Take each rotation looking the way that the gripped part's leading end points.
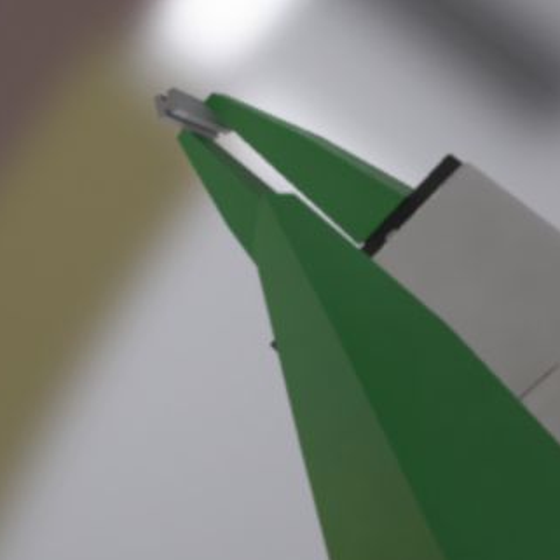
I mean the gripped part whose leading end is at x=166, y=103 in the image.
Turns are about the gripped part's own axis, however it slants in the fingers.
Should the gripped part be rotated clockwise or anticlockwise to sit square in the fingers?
clockwise
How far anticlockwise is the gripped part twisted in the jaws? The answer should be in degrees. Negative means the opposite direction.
28
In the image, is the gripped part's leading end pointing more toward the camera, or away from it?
toward
